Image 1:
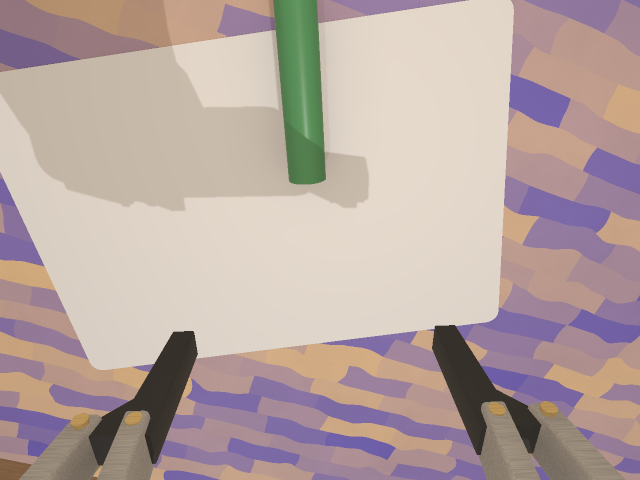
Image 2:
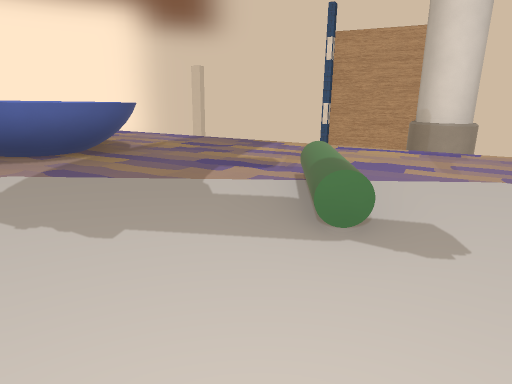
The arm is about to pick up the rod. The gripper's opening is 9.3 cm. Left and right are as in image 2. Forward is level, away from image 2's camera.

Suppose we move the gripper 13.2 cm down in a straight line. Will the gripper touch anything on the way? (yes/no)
yes
